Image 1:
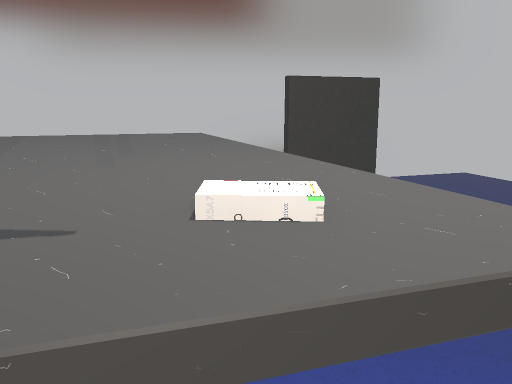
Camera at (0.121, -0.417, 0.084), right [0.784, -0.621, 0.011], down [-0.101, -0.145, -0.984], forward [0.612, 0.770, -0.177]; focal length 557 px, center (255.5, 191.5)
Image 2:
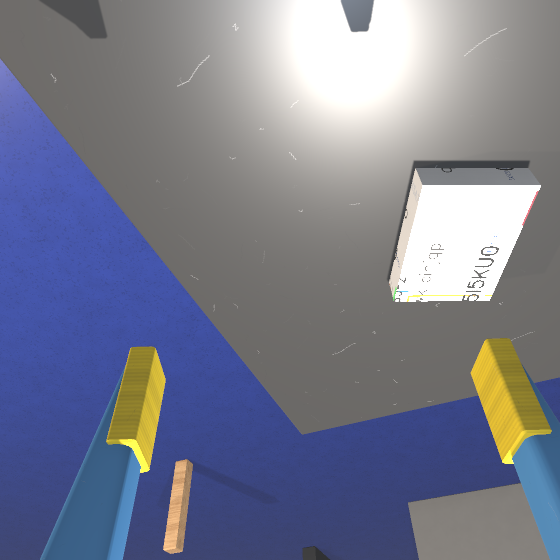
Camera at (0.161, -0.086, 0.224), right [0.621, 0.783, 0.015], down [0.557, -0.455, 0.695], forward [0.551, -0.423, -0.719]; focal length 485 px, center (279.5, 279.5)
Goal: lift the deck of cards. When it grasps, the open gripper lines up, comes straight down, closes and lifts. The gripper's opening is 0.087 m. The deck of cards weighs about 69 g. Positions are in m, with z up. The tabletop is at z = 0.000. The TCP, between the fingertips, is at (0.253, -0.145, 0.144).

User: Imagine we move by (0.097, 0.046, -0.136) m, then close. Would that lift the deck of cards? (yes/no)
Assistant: yes
